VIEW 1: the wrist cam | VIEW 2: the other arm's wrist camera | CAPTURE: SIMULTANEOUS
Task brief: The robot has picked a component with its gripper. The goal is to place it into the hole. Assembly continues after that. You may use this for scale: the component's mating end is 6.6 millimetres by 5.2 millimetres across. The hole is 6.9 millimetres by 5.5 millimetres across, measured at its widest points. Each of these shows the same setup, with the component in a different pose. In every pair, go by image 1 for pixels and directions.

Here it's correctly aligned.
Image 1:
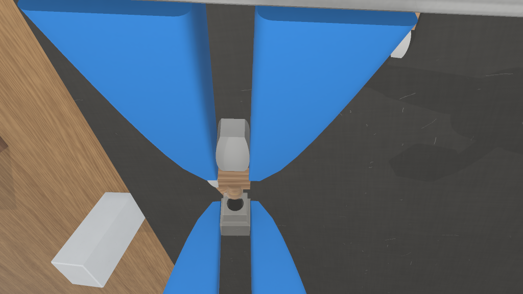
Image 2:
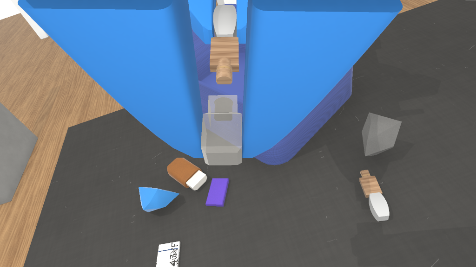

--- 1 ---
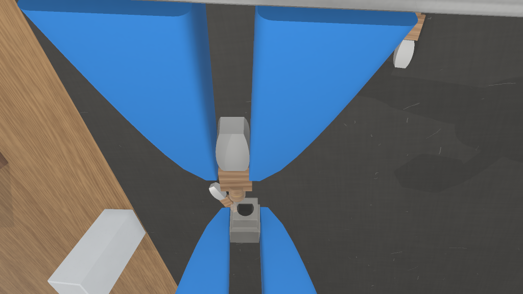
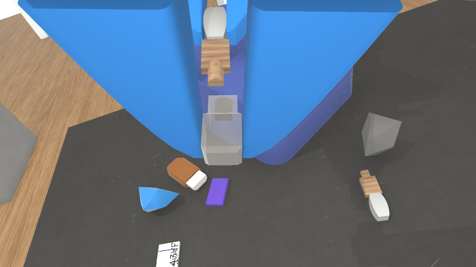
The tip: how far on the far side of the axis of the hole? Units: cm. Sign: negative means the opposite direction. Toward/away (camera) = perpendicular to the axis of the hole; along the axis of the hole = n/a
+0.08
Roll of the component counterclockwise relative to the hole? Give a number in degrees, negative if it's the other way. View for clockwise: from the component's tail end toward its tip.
0.0
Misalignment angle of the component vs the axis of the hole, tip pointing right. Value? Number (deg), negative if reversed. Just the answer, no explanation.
+1.8
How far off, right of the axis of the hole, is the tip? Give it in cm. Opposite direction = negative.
-0.34
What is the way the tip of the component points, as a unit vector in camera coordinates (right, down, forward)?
[-0.02, 0.61, 0.80]

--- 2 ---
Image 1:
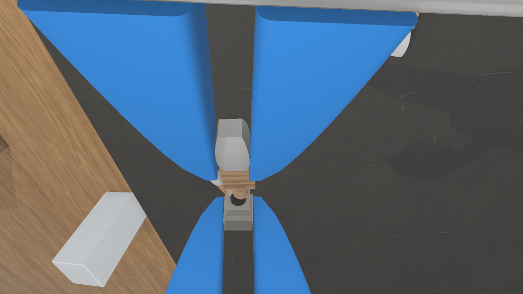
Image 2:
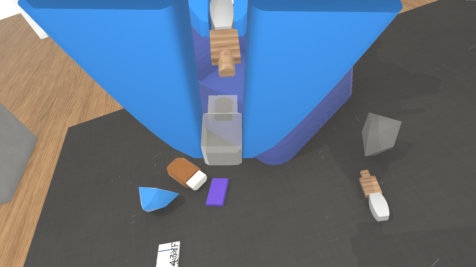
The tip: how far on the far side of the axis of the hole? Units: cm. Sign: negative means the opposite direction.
-0.30
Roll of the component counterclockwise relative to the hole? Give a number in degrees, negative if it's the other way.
0.0
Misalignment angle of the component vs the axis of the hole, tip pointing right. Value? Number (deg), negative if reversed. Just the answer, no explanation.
+4.5
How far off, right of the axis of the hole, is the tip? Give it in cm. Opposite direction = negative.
+0.13
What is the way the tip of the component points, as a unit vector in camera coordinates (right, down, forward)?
[0.02, 0.56, 0.83]
